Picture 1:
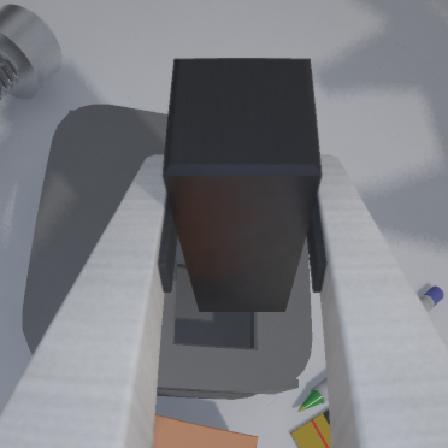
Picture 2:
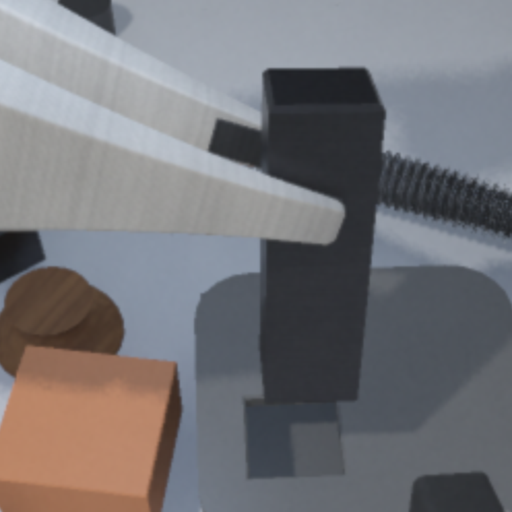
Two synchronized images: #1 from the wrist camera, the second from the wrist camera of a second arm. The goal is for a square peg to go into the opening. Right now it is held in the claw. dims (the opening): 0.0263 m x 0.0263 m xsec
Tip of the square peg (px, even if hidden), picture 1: (242, 273)
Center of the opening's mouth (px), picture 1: (216, 305)
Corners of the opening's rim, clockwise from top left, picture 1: (177, 262), (254, 271), (255, 347), (174, 342)
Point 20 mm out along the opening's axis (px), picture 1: (234, 288)
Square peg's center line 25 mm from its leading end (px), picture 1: (242, 236)
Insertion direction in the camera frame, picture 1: [-0.31, 0.45, 0.84]
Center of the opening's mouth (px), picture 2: (294, 434)
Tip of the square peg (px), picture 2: (306, 377)
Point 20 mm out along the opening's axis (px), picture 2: (296, 394)
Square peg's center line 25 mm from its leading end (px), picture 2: (310, 293)
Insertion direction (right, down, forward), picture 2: [0.00, 0.50, 0.86]
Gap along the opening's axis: 27 mm
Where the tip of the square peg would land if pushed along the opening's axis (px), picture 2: (301, 433)
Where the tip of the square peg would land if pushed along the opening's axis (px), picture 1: (215, 298)
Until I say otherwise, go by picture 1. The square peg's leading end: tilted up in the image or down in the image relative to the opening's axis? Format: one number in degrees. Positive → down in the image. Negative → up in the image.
1
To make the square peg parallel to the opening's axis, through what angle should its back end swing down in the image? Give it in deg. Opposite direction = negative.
1
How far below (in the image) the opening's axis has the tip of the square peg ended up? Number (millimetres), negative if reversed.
-2
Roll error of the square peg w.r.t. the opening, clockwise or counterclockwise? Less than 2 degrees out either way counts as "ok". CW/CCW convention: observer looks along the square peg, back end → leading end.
ok
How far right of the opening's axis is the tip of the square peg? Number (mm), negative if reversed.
0
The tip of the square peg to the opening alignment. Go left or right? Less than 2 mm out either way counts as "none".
none
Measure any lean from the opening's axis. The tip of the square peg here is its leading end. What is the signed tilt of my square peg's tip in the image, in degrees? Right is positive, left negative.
18°
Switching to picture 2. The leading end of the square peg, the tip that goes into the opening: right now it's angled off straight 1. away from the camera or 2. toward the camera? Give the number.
2
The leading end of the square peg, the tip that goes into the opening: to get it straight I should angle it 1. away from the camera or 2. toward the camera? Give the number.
1
